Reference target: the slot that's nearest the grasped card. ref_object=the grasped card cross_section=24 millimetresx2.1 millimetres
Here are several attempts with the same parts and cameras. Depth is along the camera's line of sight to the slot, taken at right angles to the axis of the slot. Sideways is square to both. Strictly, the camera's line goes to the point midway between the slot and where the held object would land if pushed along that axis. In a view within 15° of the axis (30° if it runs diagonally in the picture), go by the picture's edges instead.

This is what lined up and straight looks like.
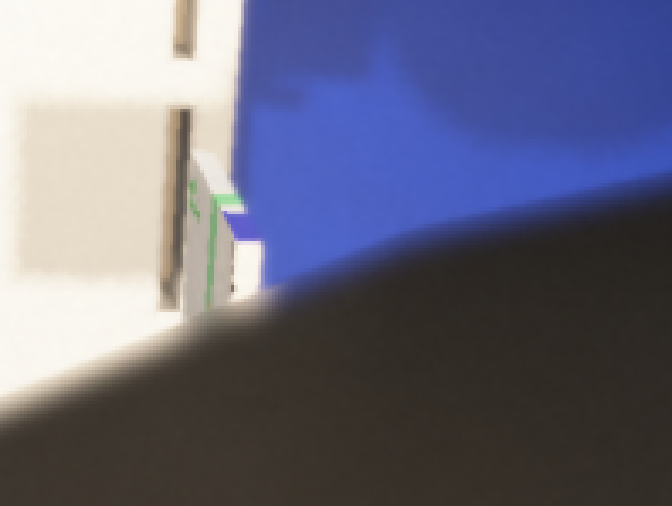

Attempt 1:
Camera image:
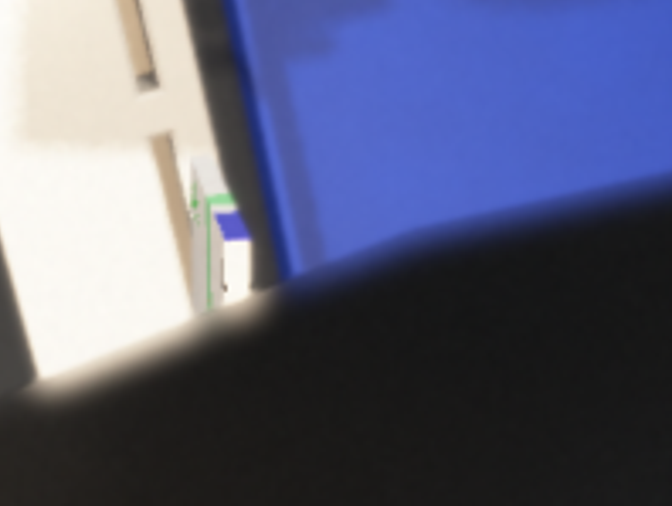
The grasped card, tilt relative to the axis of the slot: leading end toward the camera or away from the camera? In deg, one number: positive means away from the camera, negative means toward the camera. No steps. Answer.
+1
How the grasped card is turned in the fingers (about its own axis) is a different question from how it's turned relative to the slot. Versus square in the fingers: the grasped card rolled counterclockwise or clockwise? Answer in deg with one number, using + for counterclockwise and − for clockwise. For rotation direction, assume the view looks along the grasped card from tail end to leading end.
+4

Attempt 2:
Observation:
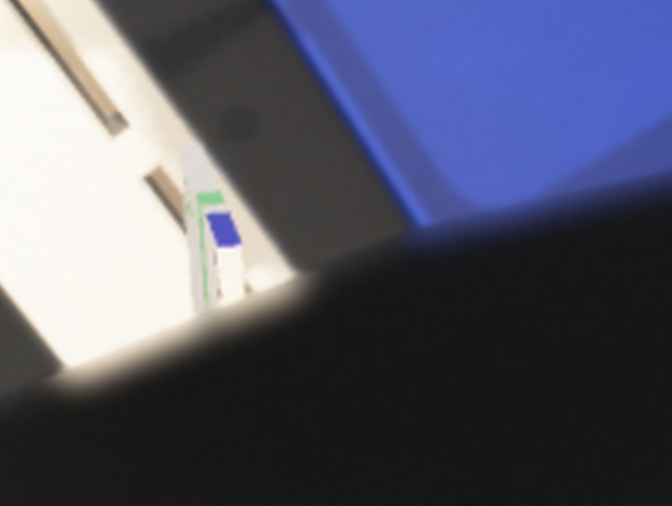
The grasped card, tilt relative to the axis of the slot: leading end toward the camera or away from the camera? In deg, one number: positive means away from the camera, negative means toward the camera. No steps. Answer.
-1
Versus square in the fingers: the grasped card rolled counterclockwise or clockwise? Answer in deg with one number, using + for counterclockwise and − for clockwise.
+8
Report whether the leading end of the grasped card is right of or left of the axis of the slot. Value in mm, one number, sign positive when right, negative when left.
-1.7

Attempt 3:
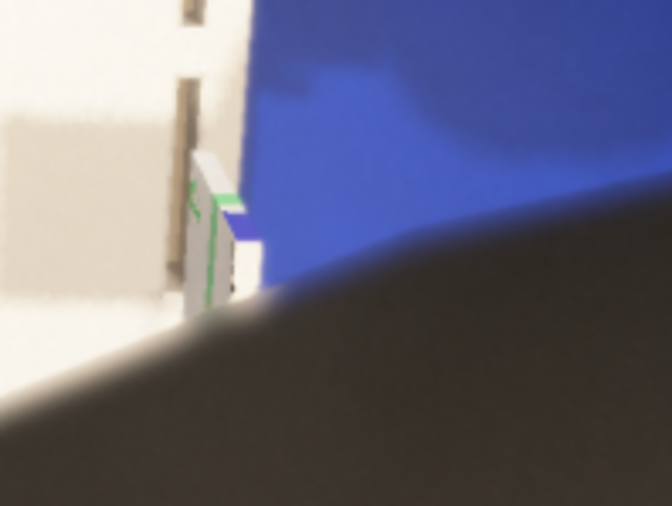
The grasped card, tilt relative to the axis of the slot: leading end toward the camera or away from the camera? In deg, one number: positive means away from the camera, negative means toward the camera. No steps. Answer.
0
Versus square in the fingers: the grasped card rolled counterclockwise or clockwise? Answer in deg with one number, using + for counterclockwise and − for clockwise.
0
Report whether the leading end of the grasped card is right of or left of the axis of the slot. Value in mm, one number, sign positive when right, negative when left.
-1.9

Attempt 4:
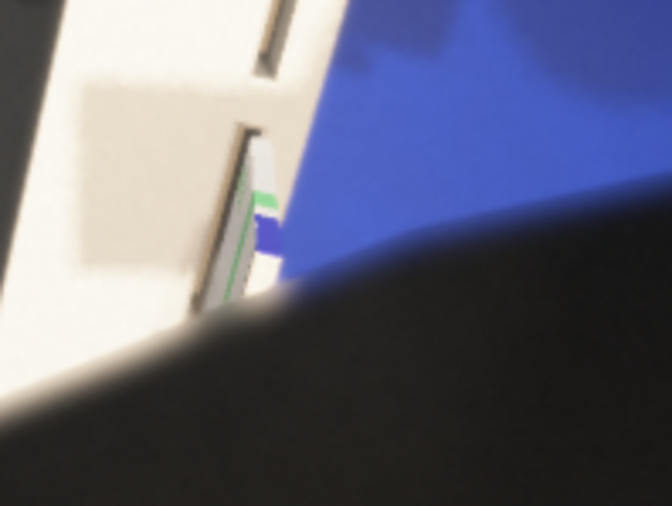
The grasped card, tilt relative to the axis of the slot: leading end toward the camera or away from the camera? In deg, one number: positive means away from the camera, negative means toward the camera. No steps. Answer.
+1
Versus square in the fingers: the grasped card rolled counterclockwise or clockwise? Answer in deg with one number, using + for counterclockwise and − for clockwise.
-10
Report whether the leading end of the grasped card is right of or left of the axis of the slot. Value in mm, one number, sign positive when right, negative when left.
+0.9
